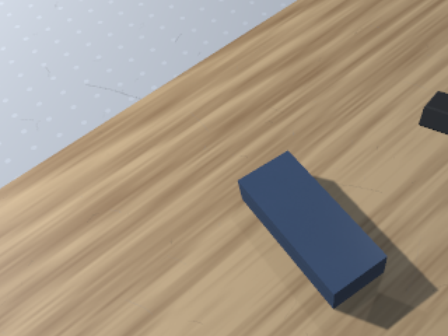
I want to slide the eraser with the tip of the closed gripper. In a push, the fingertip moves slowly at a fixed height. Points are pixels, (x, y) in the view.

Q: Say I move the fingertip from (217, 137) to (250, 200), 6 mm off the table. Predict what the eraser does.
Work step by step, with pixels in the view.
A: In the view, it goes mostly down.
The center of mass is at (309, 225).
The push's line passes left of the center of mass.
Pushing down, left of the center of mass, turns it counterclockwise.
Answer: It slides, and turns counterclockwise by about 5° (seen from above).
